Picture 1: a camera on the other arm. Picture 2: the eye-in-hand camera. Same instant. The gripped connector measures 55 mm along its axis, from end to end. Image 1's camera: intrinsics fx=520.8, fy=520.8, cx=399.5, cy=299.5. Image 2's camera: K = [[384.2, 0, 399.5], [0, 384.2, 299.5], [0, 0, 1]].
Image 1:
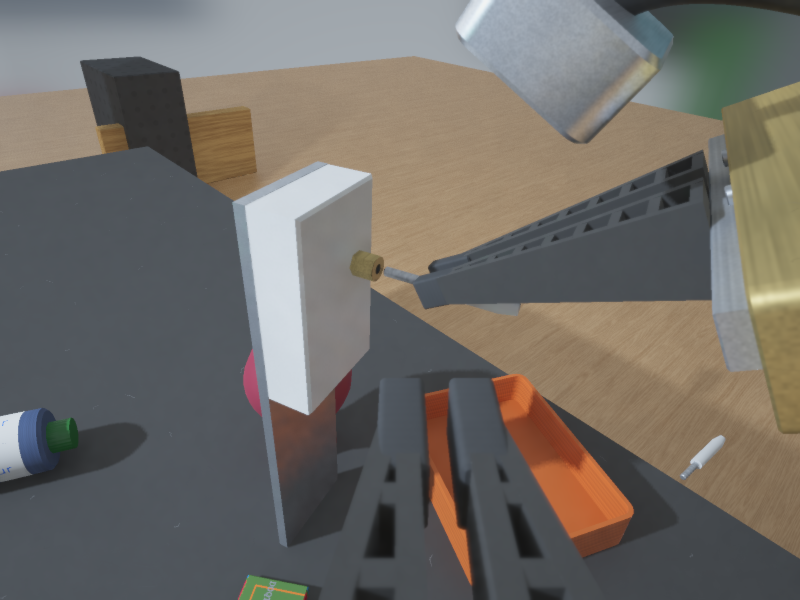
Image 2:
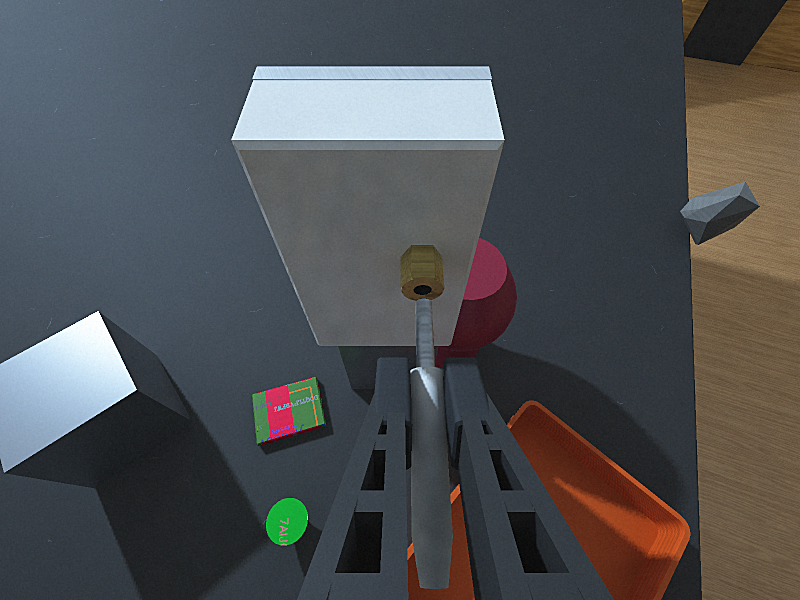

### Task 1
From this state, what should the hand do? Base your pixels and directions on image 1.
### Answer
It's lined up and straight, so slide it straight in.
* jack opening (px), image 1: (378, 269)
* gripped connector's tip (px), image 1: (384, 270)
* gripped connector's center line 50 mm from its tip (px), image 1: (506, 306)
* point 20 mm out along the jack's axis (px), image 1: (423, 282)
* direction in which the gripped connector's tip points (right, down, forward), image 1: [-0.89, -0.28, 0.35]
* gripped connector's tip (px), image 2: (423, 300)
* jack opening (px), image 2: (422, 289)
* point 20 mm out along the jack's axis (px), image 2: (425, 367)
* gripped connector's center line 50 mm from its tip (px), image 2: (432, 552)
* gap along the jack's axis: 3.1 mm
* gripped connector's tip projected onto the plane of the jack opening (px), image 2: (422, 289)
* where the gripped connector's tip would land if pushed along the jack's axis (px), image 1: (378, 268)
